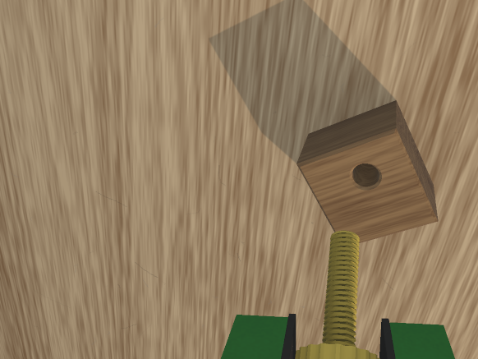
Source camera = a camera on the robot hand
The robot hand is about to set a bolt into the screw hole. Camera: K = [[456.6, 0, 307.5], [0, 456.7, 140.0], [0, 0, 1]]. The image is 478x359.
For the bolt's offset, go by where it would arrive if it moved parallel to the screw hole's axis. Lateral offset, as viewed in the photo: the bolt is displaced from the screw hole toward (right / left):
Left
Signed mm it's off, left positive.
3.4 mm
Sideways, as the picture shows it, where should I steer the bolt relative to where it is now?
Further right
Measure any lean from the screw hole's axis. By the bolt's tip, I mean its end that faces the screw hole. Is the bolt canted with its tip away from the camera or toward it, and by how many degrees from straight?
Tip toward the camera, 22°
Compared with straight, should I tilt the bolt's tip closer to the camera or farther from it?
Farther from the camera.
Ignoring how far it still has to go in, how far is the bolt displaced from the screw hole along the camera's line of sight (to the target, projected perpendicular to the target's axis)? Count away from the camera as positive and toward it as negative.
+3.1 mm
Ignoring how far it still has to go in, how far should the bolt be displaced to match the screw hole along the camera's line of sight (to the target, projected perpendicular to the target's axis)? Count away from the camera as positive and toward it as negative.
-3.1 mm
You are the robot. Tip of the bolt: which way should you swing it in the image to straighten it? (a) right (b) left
a
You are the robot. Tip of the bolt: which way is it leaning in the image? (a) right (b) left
b
